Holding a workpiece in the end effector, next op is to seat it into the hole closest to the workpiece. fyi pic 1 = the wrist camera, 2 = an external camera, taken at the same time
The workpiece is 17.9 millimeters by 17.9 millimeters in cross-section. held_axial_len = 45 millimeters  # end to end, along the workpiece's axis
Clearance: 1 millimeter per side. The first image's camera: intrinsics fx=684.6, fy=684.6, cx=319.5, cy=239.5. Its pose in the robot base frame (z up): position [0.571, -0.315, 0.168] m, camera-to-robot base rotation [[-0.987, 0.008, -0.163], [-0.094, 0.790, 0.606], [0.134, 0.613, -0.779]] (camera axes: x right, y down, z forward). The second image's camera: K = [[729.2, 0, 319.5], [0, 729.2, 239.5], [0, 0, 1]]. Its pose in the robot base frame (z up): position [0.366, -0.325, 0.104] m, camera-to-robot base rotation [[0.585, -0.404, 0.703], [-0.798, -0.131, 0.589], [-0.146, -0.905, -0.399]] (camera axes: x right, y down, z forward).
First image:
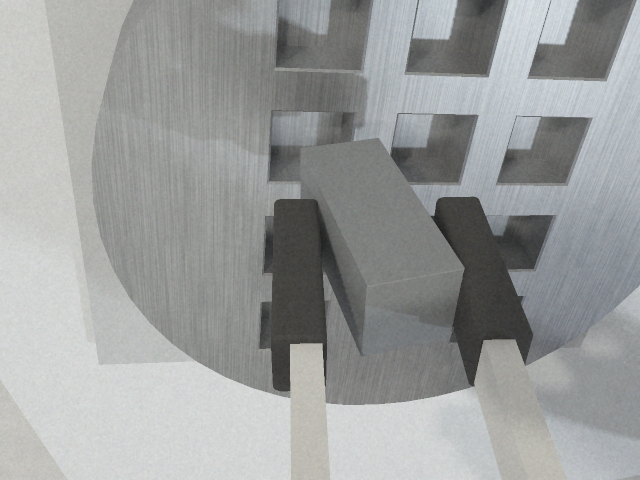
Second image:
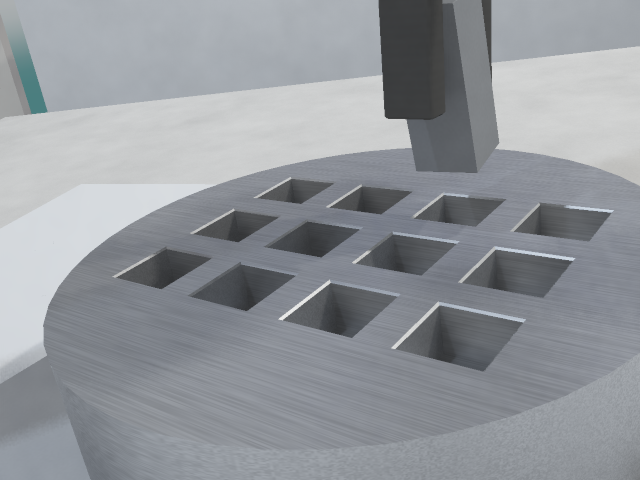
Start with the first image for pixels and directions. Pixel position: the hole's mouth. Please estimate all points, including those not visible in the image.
[311, 149]

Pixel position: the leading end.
[338, 176]

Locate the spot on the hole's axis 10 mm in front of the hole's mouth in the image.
[316, 170]

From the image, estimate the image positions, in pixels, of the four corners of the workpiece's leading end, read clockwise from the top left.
[300, 147], [378, 137], [373, 202], [300, 213]

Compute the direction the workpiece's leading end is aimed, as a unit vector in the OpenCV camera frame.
[-0.27, -0.61, 0.74]

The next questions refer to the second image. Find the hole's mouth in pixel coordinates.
[458, 208]

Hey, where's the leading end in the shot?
[458, 157]

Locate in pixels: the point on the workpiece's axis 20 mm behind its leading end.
[447, 90]

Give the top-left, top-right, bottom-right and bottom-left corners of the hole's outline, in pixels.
[412, 217], [443, 193], [504, 199], [474, 225]

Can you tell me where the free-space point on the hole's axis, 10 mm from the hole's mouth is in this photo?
[456, 176]

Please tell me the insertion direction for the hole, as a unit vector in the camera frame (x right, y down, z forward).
[0.15, 0.91, 0.40]

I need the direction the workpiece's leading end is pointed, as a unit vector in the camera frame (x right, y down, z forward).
[0.23, 0.84, 0.49]

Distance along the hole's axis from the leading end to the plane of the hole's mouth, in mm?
17.5 mm

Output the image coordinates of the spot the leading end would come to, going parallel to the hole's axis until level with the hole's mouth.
[462, 214]

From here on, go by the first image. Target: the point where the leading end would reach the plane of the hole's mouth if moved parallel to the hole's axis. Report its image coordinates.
[327, 138]

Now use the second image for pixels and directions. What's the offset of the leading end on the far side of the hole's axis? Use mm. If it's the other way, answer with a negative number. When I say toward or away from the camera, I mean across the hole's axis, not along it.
-4.9

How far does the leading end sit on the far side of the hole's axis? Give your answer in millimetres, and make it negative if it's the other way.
-4.9

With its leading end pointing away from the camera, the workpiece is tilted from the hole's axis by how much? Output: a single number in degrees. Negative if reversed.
6.8

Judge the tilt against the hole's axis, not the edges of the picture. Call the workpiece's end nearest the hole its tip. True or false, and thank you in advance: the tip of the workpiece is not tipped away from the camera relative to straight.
False

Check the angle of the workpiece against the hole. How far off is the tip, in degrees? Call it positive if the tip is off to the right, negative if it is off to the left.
+4.3°

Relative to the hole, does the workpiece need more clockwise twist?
Yes.

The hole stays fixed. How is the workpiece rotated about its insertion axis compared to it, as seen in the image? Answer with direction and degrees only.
counterclockwise 4.7 degrees

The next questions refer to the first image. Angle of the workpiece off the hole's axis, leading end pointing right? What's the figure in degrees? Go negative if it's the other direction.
-7.4

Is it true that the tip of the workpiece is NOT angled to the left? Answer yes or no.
no
